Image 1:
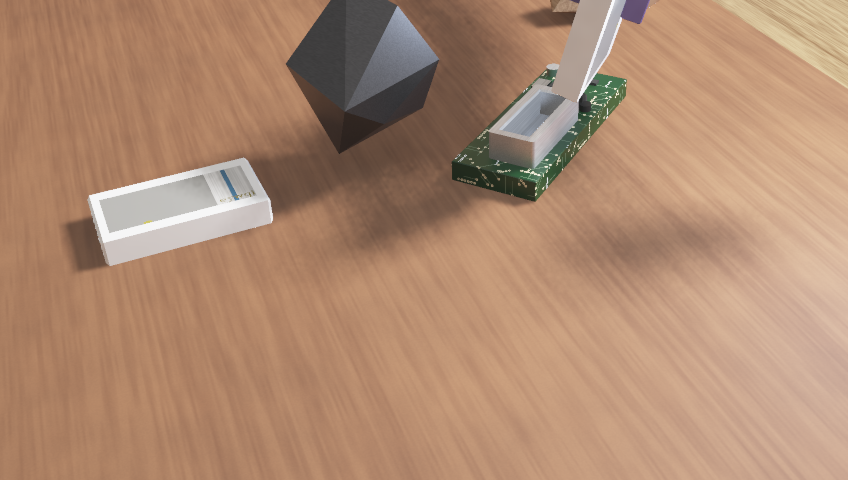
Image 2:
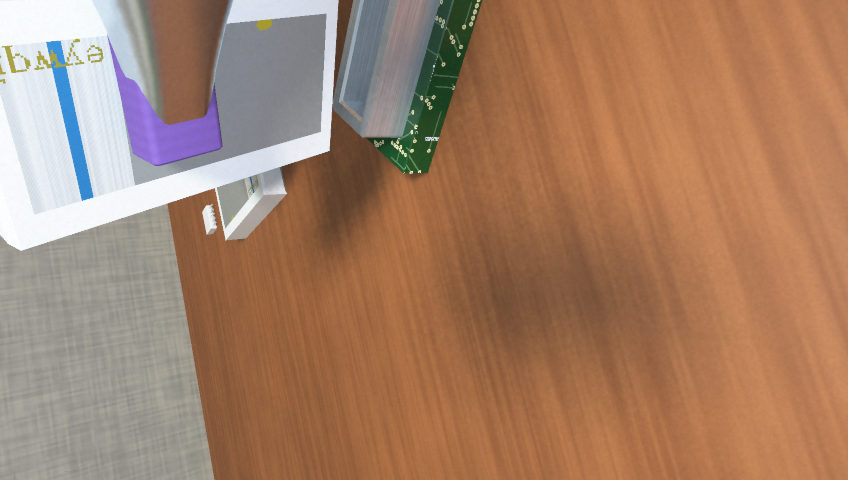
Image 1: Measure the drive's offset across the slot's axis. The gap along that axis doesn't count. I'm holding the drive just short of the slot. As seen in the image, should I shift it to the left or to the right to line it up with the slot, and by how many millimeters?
To the left, 21 mm
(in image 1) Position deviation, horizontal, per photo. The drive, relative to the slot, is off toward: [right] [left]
Right
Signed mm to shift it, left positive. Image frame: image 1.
21 mm
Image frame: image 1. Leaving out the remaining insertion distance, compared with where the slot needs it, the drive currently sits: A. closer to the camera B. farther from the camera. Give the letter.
A
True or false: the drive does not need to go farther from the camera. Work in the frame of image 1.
False
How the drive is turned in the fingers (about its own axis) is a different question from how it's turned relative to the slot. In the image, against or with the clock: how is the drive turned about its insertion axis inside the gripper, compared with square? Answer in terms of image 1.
with the clock
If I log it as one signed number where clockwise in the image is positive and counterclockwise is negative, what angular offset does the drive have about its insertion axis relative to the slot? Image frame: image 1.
-3°
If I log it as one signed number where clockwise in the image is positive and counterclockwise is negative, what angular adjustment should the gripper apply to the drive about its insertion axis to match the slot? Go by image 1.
3°
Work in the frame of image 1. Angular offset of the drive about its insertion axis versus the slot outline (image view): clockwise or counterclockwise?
counterclockwise
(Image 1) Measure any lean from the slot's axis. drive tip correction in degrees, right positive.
13
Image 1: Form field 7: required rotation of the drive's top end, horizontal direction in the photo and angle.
Left, 13°
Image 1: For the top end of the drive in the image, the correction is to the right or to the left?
left
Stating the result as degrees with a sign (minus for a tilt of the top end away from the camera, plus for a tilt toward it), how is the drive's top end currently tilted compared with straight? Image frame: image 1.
+13°
